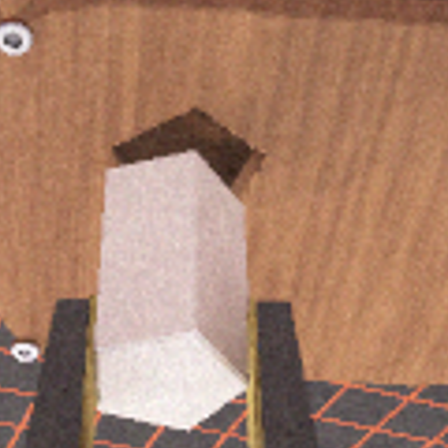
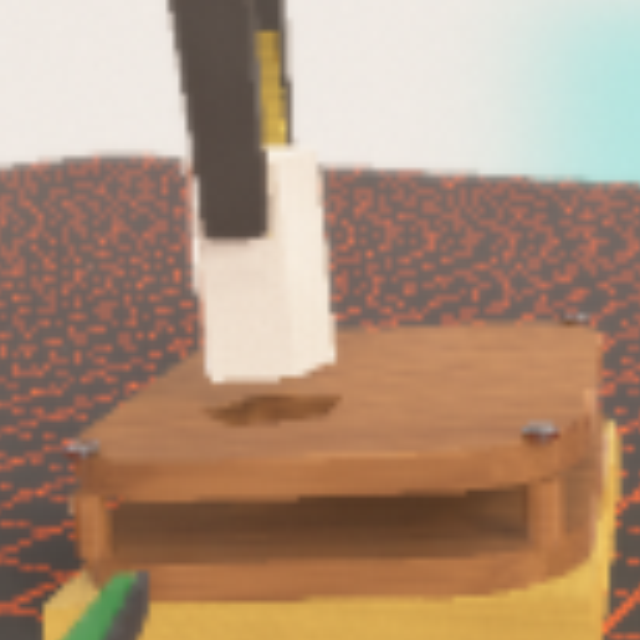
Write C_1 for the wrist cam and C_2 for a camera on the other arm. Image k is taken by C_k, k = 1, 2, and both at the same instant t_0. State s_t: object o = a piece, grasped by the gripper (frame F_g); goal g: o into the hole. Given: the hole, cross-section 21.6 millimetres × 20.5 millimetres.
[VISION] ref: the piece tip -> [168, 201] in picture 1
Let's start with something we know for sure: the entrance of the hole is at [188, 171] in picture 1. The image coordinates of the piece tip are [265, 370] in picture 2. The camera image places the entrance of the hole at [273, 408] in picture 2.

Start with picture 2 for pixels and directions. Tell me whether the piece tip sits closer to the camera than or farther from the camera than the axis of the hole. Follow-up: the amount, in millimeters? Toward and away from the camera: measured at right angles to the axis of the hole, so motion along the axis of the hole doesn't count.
2.7 mm closer

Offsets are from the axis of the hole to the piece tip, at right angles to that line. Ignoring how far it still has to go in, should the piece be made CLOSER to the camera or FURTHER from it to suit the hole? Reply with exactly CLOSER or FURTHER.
FURTHER

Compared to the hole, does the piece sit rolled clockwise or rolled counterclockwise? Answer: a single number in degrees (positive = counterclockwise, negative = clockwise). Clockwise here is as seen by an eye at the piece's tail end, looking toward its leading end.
-15
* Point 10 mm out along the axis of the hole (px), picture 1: [188, 220]
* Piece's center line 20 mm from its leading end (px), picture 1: [166, 310]
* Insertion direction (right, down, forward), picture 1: [0.02, -0.77, 0.63]
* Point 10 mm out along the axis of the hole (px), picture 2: [267, 343]
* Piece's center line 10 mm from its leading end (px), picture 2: [259, 304]
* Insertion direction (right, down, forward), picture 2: [0.08, 0.97, 0.21]
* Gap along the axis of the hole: 6.4 mm
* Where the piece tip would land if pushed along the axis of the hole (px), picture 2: [269, 412]
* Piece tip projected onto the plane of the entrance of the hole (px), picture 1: [168, 170]

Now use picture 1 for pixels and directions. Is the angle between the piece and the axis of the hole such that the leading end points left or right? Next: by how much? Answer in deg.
0°
